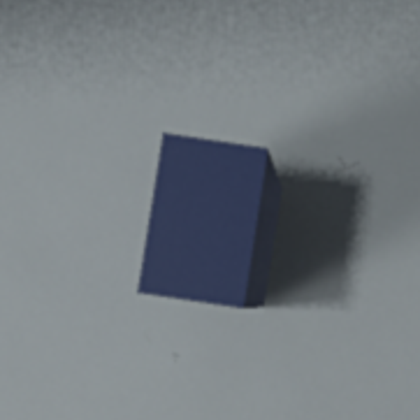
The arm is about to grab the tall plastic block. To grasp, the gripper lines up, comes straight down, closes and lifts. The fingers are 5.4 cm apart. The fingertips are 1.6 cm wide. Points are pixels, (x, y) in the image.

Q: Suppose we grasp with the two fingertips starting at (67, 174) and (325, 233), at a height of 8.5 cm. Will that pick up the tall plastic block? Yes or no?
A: No
